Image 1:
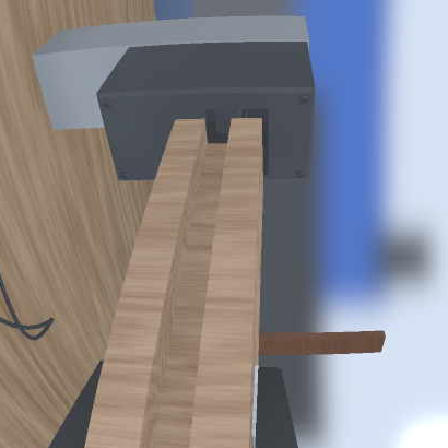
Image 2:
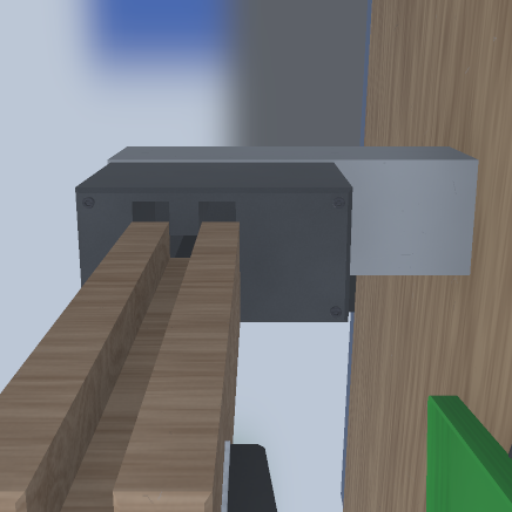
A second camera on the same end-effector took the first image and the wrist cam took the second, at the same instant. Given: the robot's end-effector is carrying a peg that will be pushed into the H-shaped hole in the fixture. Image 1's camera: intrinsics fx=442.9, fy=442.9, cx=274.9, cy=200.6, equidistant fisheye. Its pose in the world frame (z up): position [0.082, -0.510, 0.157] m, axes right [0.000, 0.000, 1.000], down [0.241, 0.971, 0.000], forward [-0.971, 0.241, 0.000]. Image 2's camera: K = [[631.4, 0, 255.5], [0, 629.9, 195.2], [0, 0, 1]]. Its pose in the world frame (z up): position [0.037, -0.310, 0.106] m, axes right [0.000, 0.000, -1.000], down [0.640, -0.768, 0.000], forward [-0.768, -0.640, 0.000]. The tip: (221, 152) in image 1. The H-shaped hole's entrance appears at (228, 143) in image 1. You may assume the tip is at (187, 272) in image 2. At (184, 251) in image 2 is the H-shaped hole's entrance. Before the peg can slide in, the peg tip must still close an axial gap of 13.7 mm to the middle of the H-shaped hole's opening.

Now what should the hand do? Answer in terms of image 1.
Move the peg 2.9 mm right and 3.5 mm away from the camera. Then slide it straight in.
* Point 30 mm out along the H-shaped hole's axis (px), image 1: (223, 181)
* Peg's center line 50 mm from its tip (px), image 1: (209, 227)
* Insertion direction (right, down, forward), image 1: [0.00, -0.66, 0.75]
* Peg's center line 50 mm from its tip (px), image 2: (168, 328)
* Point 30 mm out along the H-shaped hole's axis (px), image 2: (175, 277)
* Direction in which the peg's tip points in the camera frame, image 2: [0.00, -0.21, 0.98]
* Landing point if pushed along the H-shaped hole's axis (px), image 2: (190, 261)
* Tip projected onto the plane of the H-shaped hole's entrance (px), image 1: (224, 136)

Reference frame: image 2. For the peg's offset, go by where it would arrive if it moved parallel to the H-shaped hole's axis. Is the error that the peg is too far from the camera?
Yes

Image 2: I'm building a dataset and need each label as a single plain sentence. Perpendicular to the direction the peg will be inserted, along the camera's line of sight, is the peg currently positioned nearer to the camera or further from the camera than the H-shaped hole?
It is positioned further from the camera.

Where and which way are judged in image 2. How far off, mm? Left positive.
-3.4 mm

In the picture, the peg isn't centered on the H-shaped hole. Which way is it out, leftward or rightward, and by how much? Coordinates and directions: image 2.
Rightward, 3.4 mm
